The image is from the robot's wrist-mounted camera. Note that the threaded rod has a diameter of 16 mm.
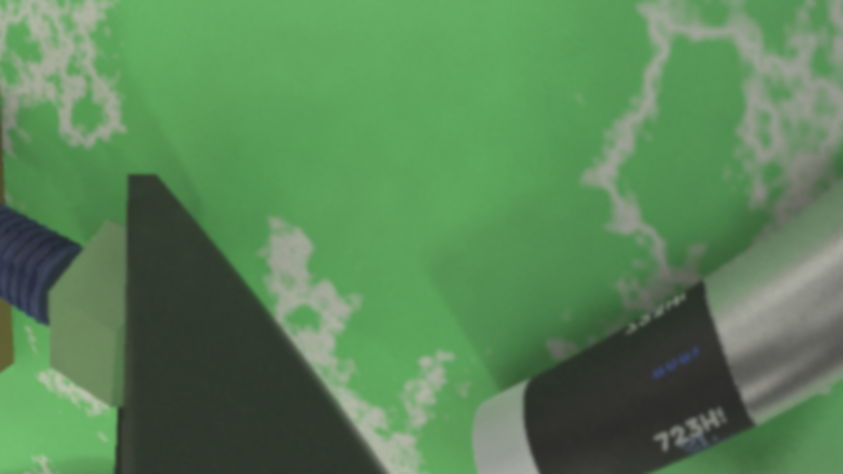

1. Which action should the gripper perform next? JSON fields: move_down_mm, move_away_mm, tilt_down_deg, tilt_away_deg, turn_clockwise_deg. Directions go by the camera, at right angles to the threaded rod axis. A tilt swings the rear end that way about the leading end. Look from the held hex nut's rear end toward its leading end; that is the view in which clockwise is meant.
{"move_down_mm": 1.9, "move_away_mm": 0.7, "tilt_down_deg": 1, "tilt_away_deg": 2, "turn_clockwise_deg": 0}
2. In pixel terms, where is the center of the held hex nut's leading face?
(103, 296)
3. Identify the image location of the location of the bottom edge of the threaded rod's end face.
(46, 324)
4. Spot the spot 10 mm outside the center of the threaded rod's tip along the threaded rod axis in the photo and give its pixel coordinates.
(111, 314)
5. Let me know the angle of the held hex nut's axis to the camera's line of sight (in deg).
58.2 deg
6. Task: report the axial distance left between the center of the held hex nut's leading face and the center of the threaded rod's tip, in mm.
7.3 mm
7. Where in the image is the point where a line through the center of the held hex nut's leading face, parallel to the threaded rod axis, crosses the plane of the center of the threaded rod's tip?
(71, 277)
